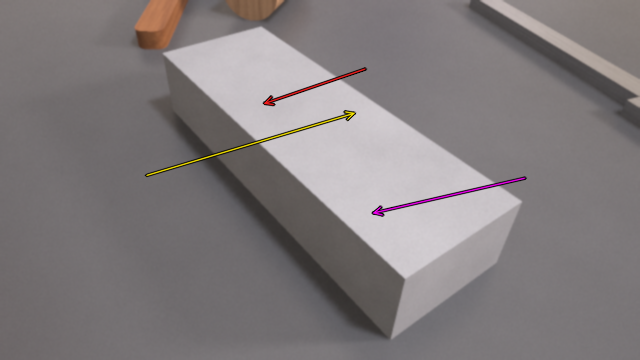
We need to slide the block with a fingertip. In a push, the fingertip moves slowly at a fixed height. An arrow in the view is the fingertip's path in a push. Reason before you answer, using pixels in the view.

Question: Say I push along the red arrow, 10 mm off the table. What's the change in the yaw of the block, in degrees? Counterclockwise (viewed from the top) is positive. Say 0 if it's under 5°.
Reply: Center of mass: (310, 146)
Path: (365, 69) to (264, 103)
Looking along the push, its line passes 47 mm right of the center of mass.
Pushing on the right turns it counterclockwise.
Answer: 19
